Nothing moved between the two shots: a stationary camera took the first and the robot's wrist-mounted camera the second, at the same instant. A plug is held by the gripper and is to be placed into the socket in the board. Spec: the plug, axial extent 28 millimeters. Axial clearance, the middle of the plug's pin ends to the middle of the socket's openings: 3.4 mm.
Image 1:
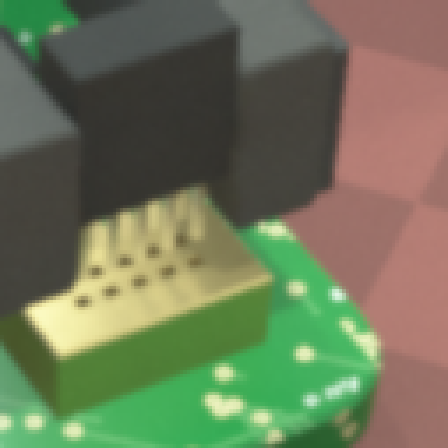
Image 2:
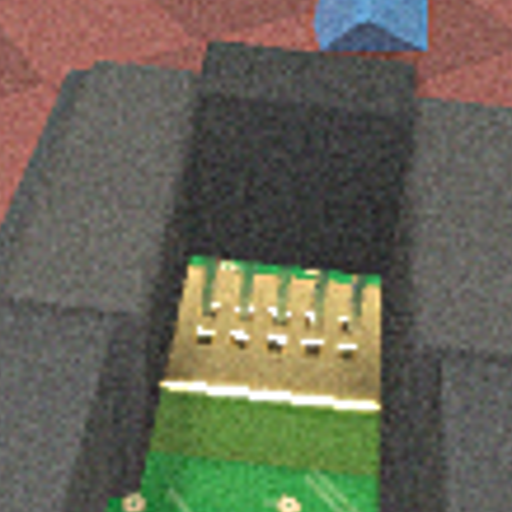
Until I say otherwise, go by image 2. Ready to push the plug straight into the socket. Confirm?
Yes. It's lined up and straight, so slide it straight in.
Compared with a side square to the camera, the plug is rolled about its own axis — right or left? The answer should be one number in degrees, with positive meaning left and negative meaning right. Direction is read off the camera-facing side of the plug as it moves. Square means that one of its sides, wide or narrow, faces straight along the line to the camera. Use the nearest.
0
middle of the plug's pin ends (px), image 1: (131,246)
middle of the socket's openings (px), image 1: (130,270)
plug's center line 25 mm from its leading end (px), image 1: (138,51)
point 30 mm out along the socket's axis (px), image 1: (140,36)
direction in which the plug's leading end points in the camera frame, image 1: [-0.01, 0.58, 0.82]
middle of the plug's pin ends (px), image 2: (281,305)
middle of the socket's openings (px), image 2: (277,331)
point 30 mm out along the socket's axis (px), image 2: (306,84)
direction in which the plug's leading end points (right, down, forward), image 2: [-0.11, 0.87, 0.49]
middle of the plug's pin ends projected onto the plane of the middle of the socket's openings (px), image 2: (278,330)
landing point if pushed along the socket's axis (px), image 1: (130,271)
